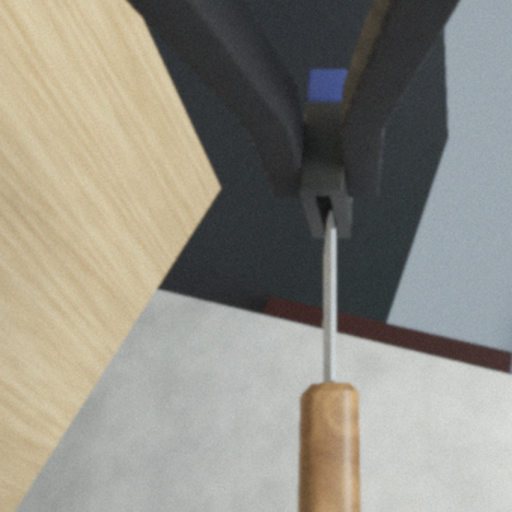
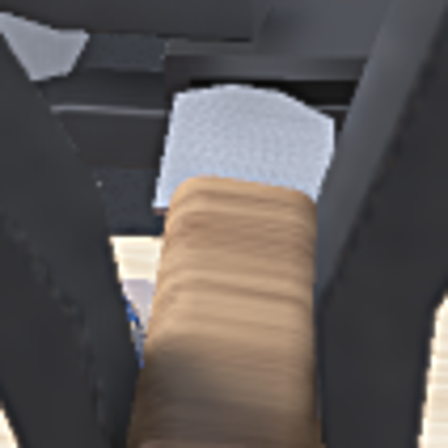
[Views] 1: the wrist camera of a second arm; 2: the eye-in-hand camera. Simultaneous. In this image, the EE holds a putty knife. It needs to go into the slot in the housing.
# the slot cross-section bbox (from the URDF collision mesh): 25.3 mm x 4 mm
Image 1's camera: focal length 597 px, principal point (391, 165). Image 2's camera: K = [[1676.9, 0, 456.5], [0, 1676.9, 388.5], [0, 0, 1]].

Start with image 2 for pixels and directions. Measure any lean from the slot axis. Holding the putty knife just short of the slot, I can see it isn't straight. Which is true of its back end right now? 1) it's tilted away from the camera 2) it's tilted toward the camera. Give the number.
2

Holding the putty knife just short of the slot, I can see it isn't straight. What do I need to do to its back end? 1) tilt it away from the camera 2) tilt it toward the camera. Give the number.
1

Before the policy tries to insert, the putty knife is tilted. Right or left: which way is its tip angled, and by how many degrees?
Left, 2.3 degrees

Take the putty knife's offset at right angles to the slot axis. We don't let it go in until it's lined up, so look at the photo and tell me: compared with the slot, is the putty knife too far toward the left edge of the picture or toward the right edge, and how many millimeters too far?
Toward the left edge, 3.1 mm

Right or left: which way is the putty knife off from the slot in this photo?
It's off to the left.

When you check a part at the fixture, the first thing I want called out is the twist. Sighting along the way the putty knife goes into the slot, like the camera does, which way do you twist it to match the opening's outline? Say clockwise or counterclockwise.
counterclockwise

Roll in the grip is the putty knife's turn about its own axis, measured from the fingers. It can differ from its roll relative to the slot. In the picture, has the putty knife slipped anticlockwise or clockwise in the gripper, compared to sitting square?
clockwise

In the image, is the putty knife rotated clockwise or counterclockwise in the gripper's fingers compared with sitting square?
clockwise

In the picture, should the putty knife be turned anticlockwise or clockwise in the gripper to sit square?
anticlockwise
